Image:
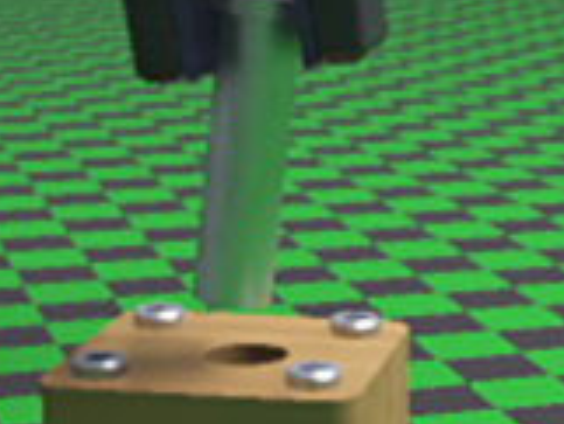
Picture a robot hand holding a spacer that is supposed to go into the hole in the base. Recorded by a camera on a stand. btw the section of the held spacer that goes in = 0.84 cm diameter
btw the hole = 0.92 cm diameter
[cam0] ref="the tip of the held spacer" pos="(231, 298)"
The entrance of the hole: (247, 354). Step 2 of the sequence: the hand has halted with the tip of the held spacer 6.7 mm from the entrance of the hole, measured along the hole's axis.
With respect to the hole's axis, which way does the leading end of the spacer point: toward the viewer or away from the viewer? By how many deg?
Away, 2°
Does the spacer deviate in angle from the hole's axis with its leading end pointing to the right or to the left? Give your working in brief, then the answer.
Leading end at (231, 298)
30 mm back along its center line: (261, 13)
If it were straight, that would be at (219, 9)
The difference has a component of 41.7 px to the right
At about 9.96 px/mm, that's 41.7 / 9.96 = 4.2 mm
Its back end leans asin(4.2 / 30) = 8° that way, so its leading end points to the left
Final answer: Left
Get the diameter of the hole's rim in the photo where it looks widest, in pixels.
85 px
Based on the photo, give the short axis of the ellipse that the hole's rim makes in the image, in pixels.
23 px
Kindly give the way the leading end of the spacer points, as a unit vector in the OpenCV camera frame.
[-0.15, 0.92, 0.35]
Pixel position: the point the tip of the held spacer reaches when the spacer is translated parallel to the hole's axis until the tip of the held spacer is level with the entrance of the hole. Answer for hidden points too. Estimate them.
(233, 359)
